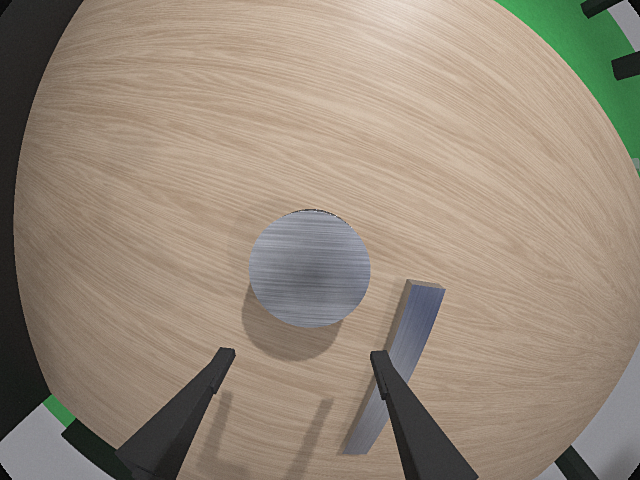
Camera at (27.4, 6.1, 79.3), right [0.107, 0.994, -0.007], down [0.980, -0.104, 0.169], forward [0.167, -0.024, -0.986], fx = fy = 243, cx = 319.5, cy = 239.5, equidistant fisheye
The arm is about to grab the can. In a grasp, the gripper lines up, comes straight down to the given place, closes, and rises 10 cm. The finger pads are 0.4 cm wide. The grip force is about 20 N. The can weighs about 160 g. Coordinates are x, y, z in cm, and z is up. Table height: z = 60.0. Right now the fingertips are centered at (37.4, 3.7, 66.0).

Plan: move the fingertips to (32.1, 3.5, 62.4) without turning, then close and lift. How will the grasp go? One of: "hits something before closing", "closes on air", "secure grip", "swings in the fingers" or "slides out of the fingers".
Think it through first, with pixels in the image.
Open fingertips: (233, 266) and (355, 267)
Their height above the table: 2.4 cm
Way in: a finger hits the can at (358, 275).
Answer: hits something before closing
